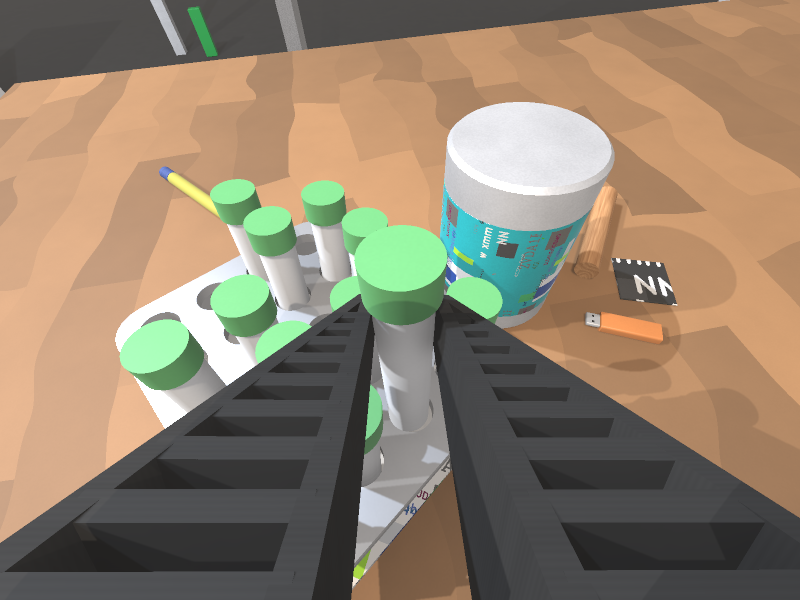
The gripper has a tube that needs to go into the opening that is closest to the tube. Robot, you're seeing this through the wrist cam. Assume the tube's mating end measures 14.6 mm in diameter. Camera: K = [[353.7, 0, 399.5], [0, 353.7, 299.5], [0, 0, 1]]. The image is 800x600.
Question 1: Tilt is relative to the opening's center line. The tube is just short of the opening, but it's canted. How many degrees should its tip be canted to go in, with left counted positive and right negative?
+3°

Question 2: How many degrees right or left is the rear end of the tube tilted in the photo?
3° left.

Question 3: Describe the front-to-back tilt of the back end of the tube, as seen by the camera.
Leaning toward the camera

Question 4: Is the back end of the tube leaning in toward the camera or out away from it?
toward

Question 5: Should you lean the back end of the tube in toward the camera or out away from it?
away

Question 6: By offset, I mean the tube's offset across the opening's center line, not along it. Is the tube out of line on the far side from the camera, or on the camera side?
On the camera side, 2.5 mm.

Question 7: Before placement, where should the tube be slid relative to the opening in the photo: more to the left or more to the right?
It should be slid more to the right.
